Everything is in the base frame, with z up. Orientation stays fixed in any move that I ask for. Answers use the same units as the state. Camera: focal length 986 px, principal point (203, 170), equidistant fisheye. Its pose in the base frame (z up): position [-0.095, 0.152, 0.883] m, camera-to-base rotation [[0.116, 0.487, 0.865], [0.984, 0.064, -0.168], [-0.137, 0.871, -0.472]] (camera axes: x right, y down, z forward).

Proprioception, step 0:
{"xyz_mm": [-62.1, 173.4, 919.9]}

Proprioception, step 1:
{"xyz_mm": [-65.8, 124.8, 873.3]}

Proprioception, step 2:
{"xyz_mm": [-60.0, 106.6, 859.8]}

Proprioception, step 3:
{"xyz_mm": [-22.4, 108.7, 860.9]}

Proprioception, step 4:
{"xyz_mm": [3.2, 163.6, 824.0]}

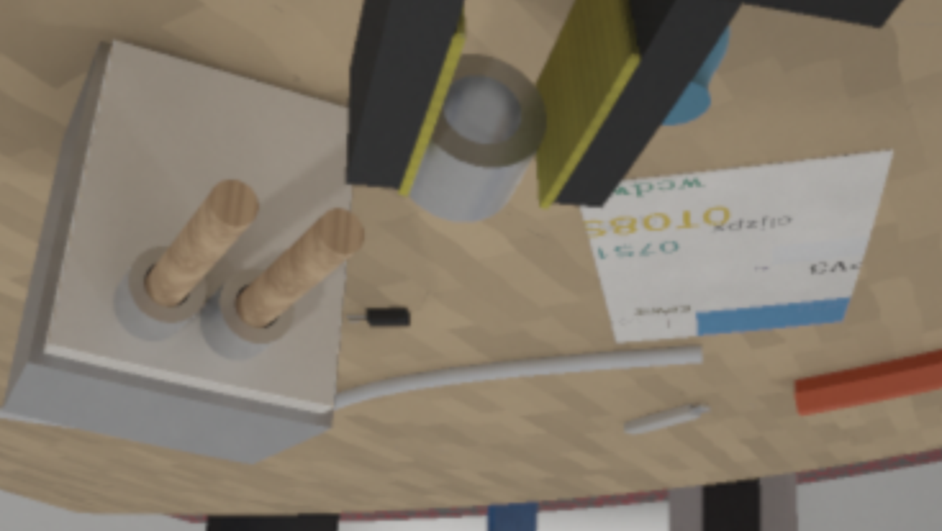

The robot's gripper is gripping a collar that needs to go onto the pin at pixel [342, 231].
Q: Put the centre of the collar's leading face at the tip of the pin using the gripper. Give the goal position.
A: [37.5, 149.1, 817.1]
